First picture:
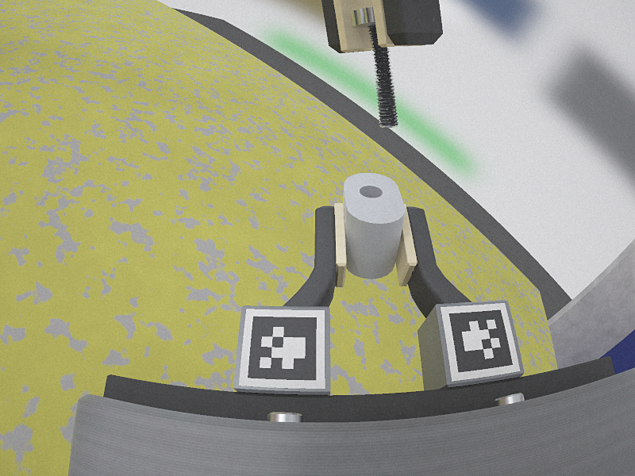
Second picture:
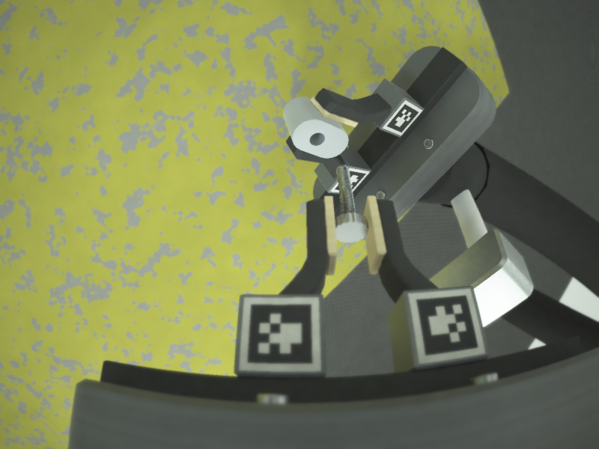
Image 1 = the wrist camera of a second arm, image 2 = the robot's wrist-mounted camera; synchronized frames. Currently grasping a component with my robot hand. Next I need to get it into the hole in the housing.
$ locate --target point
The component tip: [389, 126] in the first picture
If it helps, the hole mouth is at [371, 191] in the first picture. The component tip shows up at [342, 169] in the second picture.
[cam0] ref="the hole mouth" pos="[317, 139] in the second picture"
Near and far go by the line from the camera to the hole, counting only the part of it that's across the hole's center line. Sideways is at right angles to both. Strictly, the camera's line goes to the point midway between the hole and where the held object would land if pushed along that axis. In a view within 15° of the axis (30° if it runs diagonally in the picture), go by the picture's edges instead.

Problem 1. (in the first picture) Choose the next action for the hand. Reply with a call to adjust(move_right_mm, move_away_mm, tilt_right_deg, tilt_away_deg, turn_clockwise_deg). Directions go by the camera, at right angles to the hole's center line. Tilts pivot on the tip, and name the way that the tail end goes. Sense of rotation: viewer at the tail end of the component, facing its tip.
adjust(-2.5, 2.1, 10, -8, 0)
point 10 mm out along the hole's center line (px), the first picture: [374, 153]
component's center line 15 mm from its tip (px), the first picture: [381, 53]
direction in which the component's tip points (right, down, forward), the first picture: [0.15, 0.86, 0.49]
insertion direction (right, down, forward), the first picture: [0.00, 0.77, 0.64]
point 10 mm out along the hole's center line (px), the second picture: [325, 156]
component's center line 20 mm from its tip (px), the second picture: [349, 220]
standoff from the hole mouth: 18 mm
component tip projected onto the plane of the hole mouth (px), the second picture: [326, 137]
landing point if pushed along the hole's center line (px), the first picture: [381, 197]
